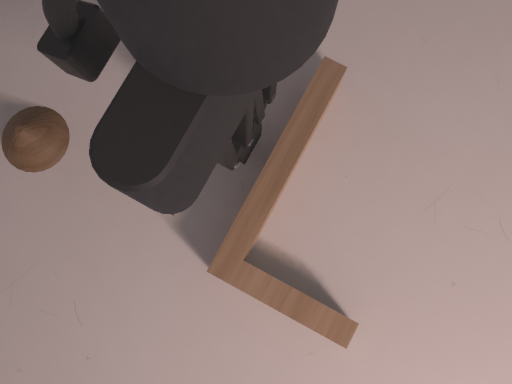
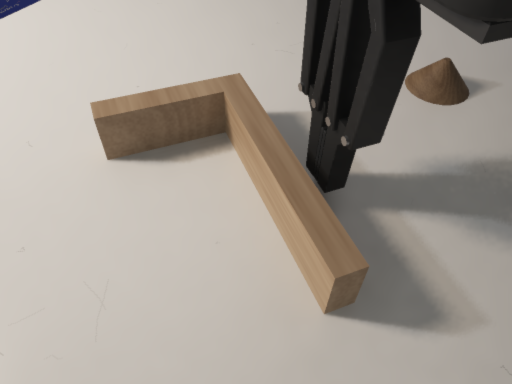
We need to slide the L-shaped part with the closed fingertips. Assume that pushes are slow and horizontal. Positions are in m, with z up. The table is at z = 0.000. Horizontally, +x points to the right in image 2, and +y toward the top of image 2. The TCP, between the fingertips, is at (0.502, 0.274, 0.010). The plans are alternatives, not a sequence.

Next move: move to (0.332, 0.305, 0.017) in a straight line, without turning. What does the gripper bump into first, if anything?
The L-shaped part

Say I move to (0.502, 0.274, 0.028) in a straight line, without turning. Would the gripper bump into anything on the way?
No.

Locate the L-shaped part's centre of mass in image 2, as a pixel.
(234, 153)

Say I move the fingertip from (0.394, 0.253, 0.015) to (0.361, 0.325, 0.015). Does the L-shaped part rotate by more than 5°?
Yes.

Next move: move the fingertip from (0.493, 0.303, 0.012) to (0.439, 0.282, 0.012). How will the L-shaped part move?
It slides along with almost no turn.

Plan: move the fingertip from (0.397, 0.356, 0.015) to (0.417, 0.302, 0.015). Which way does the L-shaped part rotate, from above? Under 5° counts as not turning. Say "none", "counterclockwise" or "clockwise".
counterclockwise

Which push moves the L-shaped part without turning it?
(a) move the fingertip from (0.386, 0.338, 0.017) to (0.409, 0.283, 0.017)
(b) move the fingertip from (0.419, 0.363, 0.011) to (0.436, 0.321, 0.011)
(b)

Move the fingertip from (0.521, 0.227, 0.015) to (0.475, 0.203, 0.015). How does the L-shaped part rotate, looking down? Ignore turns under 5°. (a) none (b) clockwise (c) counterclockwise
b

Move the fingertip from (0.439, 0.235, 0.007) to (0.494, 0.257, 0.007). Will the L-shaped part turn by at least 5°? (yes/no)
yes

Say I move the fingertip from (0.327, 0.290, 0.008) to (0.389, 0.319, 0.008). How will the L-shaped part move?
It slides, and turns clockwise by about 10° (seen from above).
